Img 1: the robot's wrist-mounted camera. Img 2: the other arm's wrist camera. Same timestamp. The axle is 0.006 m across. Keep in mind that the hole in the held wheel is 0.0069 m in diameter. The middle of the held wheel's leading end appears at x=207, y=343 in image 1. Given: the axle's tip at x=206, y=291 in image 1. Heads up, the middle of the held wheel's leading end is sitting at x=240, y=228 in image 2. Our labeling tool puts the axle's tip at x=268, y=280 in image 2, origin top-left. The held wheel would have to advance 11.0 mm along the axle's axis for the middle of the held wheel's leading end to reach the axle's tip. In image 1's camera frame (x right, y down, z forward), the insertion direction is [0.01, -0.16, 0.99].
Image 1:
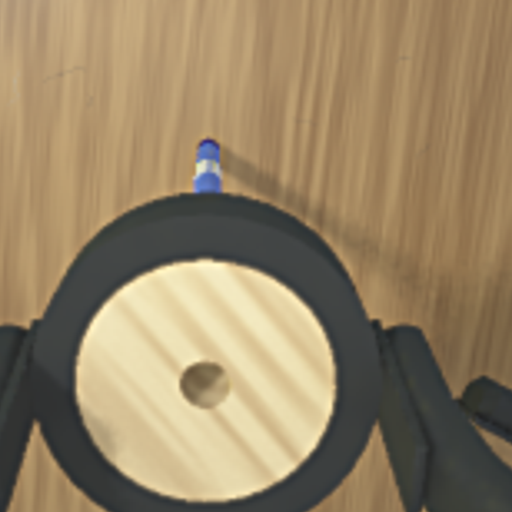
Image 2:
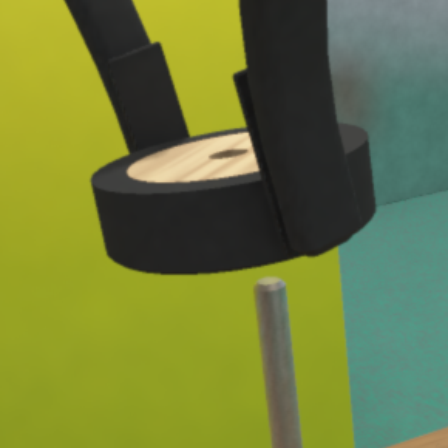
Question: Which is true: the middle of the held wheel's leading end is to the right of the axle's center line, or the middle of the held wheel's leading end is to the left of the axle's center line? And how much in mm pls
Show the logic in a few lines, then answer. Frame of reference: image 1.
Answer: Leading end at x=207, y=343, axle at x=206, y=291
Gap along the axis ≈ 11.0 mm
Pushed straight on, it lands at x=207, y=317
Its miss has a component of 1.3 px right
Scale that way ≈ 6.1 px/mm
Offset = 1.3 / 6.1 = 0.2 mm
So: Right, 0.2 mm
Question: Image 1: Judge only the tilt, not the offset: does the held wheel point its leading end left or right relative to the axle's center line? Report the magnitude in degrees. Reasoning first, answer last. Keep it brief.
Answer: Leading end at x=207, y=343
10 mm back along its center line: x=205, y=373
If it were straight, that would be at x=206, y=370
The difference has a component of 1.1 px left
At about 7.19 px/mm, that's 1.1 / 7.19 = 0.2 mm
Its rear end leans asin(0.2 / 10) = 1° that way, so its leading end points right
So: Right, 1°
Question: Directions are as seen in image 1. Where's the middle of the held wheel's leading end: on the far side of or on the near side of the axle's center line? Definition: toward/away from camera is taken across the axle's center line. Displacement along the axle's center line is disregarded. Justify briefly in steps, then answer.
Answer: Image 1: leading end at x=207, y=343, axle at x=206, y=291
Image 2: leading end at x=240, y=228, axle at x=268, y=280
Let g be the gap along the axis, d the offset away from image 1's camera, and s the offset to the right in image 1
s ≈ 0.2 mm
In image 1 it looks 7.7 mm out along the axis: 0.31 g + 0.95 d = 7.7
In image 2 it looks 9.7 mm out along the axis: 0.95 g - 0.15 d - 0.29 s = 9.7
Solving: g = 11.0 mm, d = 4.5 mm
So: Far side
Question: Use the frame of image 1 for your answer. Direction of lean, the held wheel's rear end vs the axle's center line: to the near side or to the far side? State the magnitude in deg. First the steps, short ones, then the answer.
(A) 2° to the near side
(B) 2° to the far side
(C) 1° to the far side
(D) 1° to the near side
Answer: Leading end at x=207, y=343
10 mm back along its center line: x=205, y=373
If it were straight, that would be at x=206, y=370
The difference has a component of 2.8 px to the far side
At about 6.8 px/mm, that's 2.8 / 6.8 = 0.4 mm
Its rear end leans asin(0.4 / 10) = 2° that way, so its leading end points to the near side
So: B
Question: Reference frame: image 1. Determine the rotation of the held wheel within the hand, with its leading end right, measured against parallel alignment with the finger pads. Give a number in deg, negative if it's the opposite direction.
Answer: +1
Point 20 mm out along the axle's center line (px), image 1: x=205, y=337
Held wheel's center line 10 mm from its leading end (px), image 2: x=231, y=173
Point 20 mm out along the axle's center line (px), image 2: x=256, y=173
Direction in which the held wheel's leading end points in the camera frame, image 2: [0.16, 0.93, 0.33]
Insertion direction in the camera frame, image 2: [0.11, 0.94, 0.33]
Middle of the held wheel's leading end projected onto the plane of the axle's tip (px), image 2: x=247, y=287
